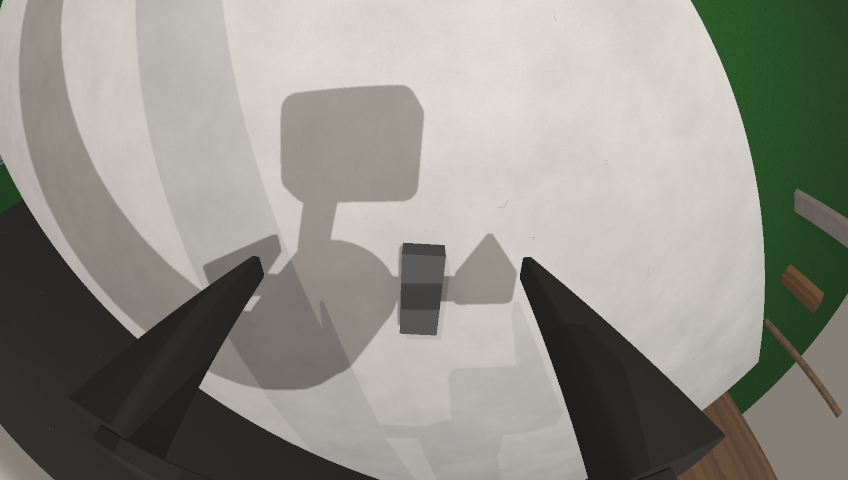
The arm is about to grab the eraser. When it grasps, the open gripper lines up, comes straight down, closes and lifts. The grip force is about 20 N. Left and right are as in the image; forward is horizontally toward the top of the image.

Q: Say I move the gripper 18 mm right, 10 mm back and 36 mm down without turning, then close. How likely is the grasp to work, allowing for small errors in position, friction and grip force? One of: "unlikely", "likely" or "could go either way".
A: could go either way

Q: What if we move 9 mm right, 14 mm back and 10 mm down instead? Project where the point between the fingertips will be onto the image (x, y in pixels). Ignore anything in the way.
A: (410, 283)

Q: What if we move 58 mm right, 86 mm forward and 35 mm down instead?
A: (523, 51)

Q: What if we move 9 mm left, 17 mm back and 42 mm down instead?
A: (379, 252)

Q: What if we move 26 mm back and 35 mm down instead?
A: (395, 274)

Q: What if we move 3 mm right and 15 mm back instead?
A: (394, 297)
